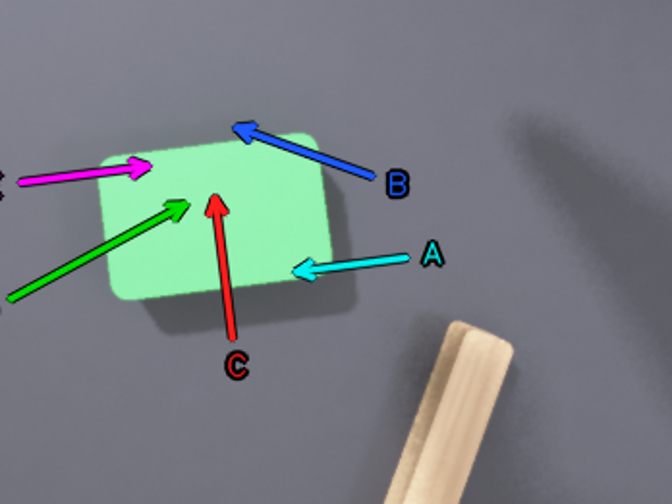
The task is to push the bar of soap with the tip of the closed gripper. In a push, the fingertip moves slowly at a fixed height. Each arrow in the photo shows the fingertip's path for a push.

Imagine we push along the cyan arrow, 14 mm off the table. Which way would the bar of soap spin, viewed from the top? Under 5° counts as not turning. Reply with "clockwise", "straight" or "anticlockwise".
clockwise
